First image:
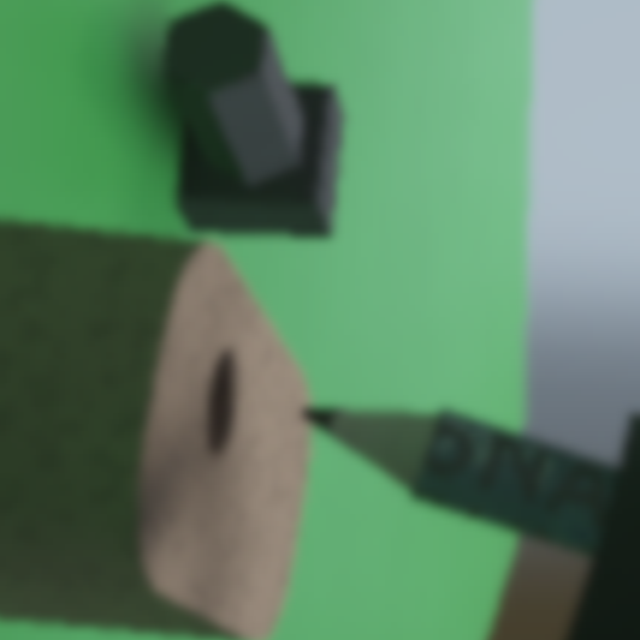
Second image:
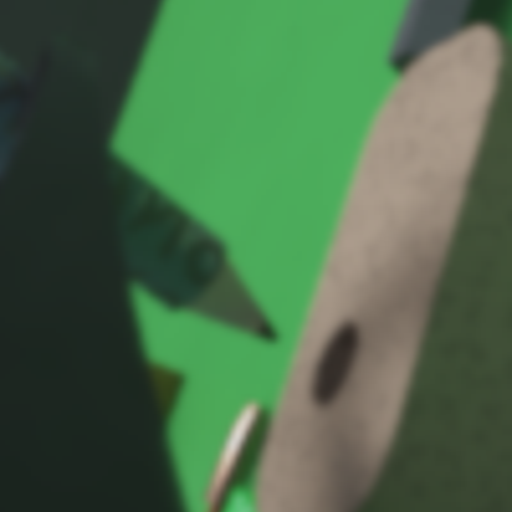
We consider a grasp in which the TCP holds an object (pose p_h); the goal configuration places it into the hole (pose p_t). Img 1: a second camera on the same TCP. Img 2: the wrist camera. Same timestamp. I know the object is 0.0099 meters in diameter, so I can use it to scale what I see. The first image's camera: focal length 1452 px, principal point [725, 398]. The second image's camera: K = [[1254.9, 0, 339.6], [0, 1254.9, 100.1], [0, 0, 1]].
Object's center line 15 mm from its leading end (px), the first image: [446, 459]
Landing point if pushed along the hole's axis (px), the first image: [222, 403]

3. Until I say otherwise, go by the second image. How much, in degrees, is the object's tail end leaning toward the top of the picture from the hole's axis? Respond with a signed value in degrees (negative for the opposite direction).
14
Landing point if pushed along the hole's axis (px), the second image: [333, 364]
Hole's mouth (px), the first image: [223, 402]
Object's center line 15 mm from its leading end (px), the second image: [181, 263]
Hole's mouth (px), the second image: [333, 363]
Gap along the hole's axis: 8 mm
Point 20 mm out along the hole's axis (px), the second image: [182, 298]
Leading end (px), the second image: [276, 339]
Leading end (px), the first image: [301, 411]
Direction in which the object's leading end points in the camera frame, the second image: [0.68, 0.63, 0.37]

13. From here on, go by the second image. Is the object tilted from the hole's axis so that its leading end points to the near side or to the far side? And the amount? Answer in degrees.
7° to the far side

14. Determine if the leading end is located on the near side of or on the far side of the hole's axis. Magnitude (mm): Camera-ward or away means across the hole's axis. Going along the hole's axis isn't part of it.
0 mm
